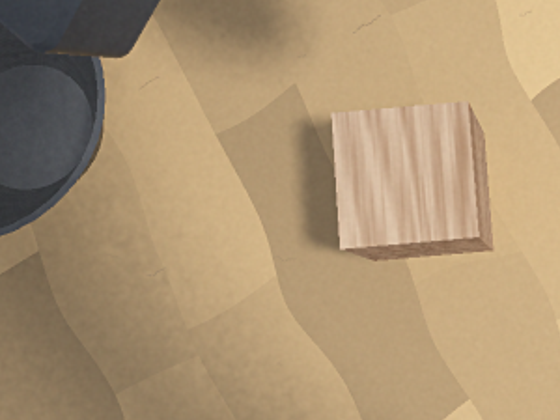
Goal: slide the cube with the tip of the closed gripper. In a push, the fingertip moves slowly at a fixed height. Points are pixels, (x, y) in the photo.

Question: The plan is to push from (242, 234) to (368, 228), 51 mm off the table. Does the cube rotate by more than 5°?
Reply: Yes.
